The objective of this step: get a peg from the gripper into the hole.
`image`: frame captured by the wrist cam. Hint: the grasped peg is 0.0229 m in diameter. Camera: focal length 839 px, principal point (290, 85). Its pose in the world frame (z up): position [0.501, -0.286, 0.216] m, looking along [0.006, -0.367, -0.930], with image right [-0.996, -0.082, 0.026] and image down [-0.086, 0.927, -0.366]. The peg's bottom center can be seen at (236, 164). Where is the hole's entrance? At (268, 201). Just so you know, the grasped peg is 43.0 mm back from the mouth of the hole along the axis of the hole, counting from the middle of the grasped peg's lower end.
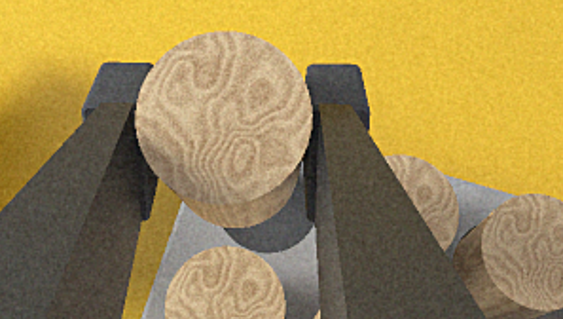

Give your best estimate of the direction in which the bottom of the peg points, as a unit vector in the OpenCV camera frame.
[-0.03, 0.23, 0.97]
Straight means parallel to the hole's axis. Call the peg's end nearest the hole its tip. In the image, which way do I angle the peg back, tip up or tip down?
Tip down
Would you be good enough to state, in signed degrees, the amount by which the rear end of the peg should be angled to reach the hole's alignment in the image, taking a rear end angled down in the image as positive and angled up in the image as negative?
-8°
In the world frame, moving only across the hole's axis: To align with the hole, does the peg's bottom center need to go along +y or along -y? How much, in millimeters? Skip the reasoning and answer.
-y, 4.0 mm
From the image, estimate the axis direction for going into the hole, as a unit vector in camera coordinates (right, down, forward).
[-0.03, 0.37, 0.93]
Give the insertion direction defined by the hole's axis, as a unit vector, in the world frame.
[0.00, 0.00, -1.00]
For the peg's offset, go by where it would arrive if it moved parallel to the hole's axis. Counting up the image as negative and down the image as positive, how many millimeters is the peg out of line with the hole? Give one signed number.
+3.6 mm
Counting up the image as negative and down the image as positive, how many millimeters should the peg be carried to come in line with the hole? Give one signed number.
-3.6 mm
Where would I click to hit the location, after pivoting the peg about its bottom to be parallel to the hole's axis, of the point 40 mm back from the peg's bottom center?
(226, 83)
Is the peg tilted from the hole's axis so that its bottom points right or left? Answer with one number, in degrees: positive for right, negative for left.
0
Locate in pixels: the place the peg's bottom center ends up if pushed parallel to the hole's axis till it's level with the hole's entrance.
(242, 216)
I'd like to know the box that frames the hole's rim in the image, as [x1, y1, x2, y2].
[216, 152, 319, 252]
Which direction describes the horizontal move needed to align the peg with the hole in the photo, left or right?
Right
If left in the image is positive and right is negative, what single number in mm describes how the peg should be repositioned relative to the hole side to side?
-5.8 mm
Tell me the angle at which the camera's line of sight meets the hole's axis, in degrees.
14°
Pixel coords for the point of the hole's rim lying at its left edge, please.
(216, 201)
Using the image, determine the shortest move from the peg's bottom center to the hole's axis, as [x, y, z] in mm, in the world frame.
[-5.5, -4.0, 0.0]
